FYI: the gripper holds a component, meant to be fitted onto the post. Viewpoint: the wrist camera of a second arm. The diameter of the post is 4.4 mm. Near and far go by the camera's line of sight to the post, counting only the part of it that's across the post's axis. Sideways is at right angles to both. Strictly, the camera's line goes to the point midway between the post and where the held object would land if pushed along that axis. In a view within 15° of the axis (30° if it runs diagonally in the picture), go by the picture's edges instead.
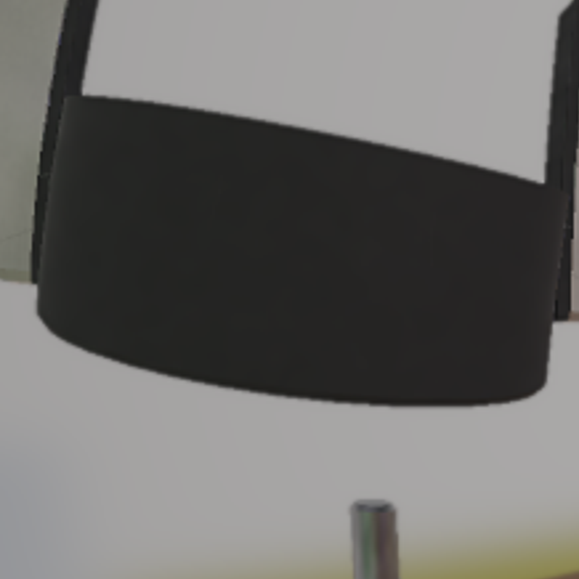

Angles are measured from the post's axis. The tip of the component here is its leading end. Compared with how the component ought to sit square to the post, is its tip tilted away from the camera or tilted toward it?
Away from the camera
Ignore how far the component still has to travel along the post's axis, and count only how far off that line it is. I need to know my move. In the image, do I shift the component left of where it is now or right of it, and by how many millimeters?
Right of it, 7.5 mm
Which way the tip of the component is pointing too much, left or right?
It points too much to the left.
